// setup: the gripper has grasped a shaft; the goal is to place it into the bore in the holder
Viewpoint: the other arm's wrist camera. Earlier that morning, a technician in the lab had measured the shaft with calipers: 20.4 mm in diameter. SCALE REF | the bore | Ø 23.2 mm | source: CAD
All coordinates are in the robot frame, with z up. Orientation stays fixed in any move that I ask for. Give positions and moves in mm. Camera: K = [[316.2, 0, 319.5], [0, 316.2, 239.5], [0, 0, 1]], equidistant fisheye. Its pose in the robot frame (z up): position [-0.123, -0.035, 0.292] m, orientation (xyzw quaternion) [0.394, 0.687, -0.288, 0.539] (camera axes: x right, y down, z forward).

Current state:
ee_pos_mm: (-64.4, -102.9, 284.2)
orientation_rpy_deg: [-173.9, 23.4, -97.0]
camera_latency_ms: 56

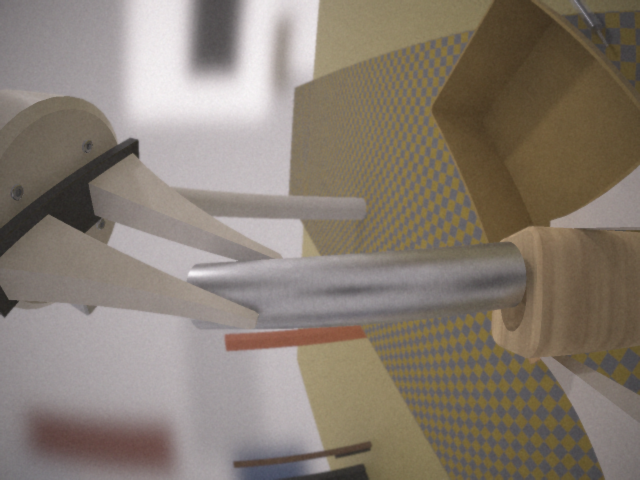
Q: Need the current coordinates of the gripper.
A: (-64.4, -102.9, 284.2)
